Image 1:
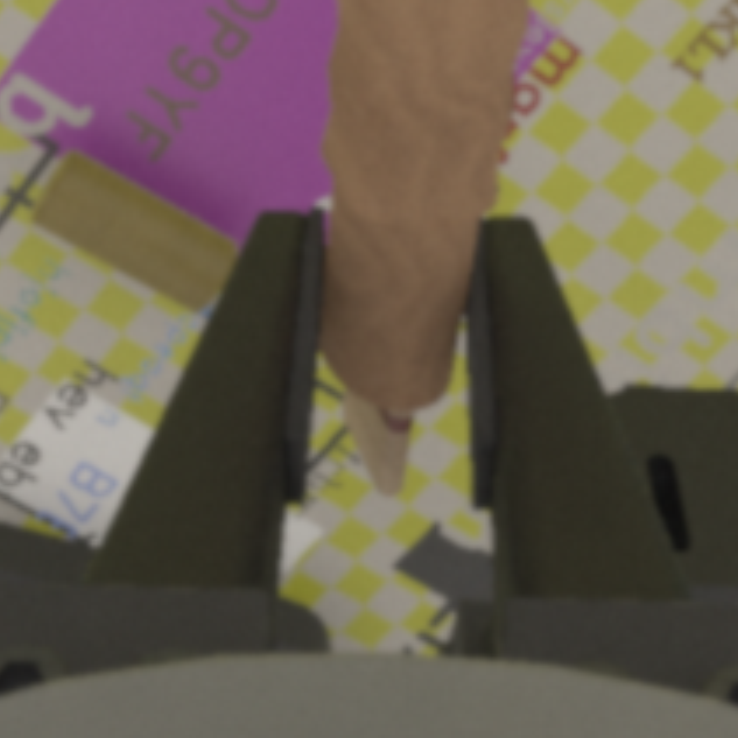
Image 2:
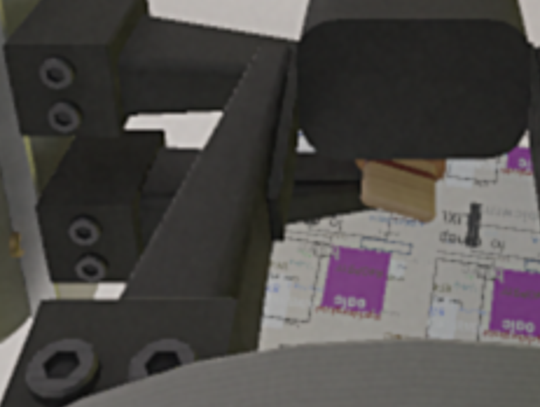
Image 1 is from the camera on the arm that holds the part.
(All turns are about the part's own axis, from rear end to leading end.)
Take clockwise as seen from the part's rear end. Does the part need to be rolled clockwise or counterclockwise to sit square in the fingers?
Clockwise

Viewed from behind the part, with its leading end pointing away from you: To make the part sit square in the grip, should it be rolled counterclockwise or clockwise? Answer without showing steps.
Clockwise

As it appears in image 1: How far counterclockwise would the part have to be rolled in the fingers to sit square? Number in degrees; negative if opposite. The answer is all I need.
-21
